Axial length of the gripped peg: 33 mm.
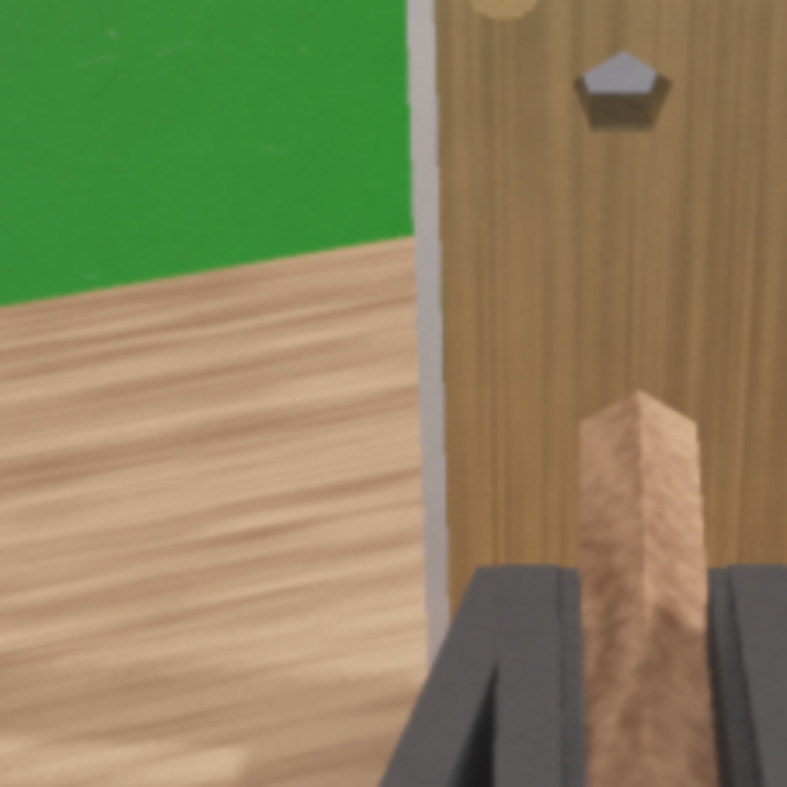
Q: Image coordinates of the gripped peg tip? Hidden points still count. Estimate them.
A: (637, 431)

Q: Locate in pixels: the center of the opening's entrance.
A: (622, 96)

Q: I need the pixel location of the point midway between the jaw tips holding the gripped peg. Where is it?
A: (641, 653)

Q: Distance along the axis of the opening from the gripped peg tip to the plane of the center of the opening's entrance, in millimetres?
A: 33 mm

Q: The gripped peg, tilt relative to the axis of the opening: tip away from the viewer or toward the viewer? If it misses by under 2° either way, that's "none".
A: none

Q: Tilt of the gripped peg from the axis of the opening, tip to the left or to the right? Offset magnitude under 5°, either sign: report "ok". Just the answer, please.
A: ok

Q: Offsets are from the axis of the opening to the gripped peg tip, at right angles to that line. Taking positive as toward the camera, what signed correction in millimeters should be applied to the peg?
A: +5 mm

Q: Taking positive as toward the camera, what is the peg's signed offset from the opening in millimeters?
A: -5 mm
